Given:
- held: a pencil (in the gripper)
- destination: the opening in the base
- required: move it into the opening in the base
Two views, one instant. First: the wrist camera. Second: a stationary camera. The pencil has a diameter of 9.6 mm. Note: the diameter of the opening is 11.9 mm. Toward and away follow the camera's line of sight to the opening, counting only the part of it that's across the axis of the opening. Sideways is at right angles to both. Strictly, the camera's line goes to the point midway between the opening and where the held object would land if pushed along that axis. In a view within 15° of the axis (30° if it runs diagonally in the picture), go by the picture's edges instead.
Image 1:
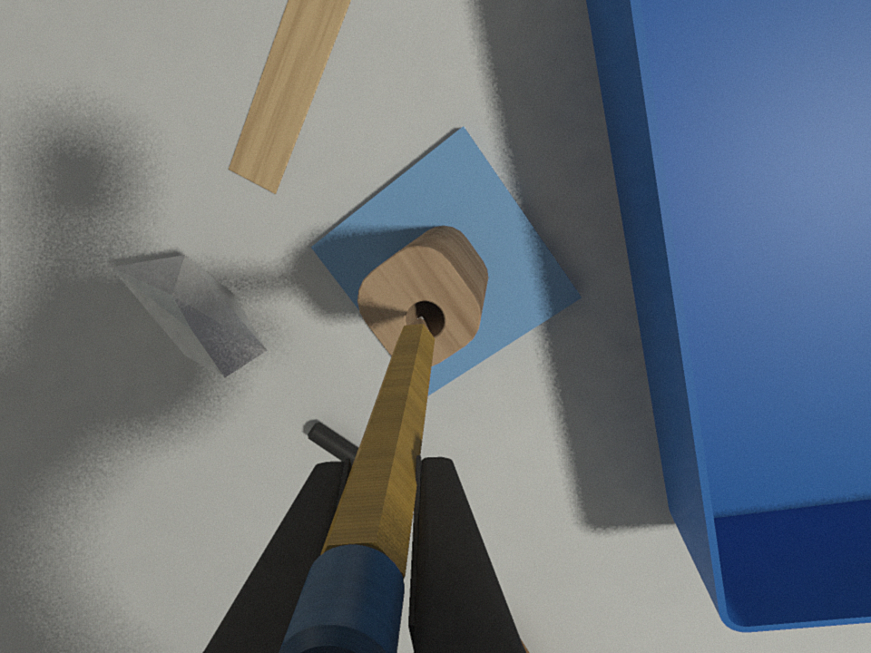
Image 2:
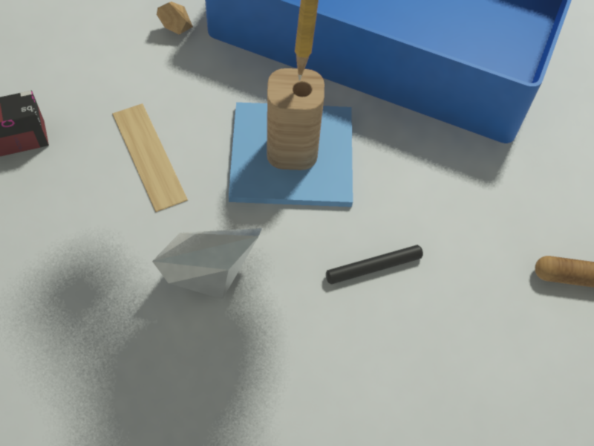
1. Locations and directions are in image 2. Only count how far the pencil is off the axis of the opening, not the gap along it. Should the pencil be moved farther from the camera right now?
No
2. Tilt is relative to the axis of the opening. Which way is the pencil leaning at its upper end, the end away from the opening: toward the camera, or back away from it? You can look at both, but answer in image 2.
Back away from it
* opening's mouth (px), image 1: [424, 320]
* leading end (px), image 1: [421, 318]
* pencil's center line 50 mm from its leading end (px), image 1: [405, 381]
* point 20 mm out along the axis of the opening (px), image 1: [413, 339]
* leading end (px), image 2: [299, 80]
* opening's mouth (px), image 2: [302, 89]
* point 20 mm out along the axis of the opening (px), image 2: [303, 66]
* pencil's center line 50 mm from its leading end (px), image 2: [307, 14]
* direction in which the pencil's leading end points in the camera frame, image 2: [-0.09, 0.57, 0.82]
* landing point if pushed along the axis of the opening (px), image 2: [299, 87]
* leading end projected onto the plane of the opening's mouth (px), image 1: [424, 312]
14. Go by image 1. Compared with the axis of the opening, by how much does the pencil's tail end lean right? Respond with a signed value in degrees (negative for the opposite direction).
4.4
